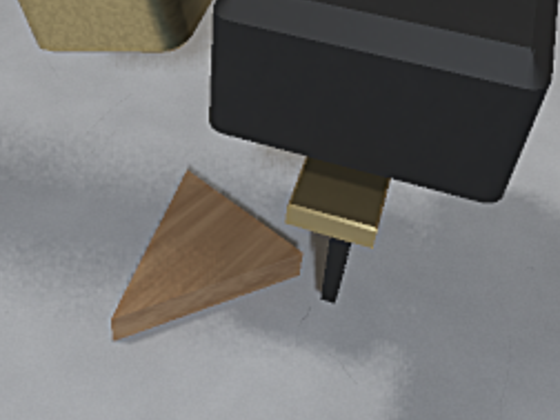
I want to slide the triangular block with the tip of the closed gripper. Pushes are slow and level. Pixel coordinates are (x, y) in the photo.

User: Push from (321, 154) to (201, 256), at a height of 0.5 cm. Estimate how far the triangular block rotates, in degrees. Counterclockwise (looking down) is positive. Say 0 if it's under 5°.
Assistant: 0
